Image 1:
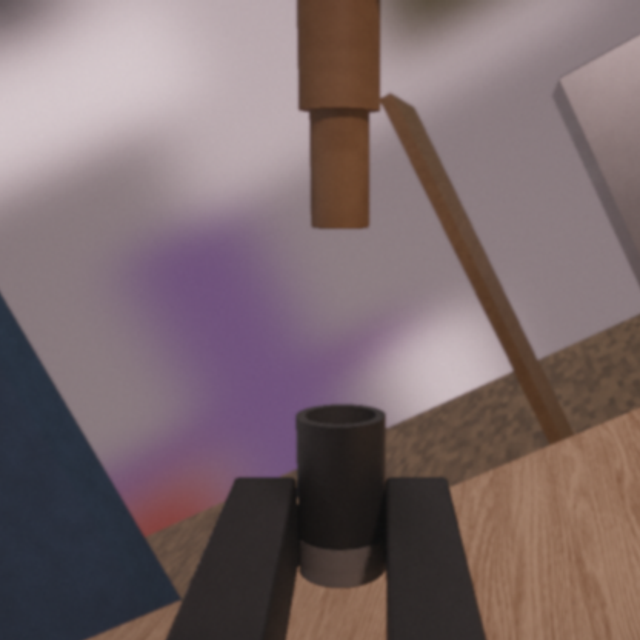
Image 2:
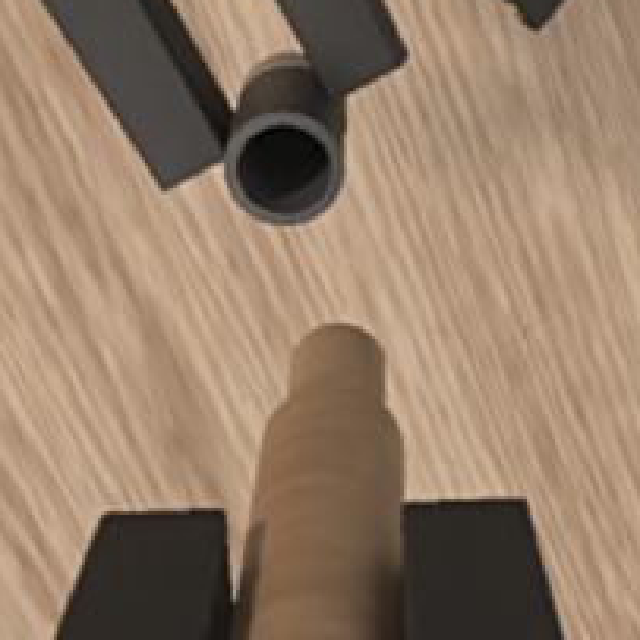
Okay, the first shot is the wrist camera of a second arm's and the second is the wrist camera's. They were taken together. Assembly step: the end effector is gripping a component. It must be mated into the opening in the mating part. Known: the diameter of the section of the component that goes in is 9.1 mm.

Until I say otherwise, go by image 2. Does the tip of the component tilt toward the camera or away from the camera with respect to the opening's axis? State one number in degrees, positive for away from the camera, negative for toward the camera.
1
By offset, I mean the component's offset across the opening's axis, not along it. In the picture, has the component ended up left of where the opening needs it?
No
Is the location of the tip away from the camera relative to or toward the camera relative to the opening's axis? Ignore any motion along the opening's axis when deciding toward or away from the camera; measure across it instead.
away
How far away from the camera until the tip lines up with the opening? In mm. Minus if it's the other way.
-10
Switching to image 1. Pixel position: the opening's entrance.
(340, 414)
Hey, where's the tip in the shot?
(340, 227)
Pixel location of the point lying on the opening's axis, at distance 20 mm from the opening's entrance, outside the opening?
(339, 276)
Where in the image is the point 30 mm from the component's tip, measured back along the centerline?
(338, 16)
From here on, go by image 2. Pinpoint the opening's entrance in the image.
(284, 169)
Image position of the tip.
(339, 364)
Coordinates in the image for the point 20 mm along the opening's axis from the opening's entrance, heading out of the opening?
(275, 239)
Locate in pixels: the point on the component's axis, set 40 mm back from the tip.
(321, 598)
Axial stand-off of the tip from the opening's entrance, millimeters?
26 mm
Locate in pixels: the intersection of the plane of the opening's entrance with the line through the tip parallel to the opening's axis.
(342, 257)
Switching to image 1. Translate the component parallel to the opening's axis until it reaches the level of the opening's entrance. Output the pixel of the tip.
(342, 395)
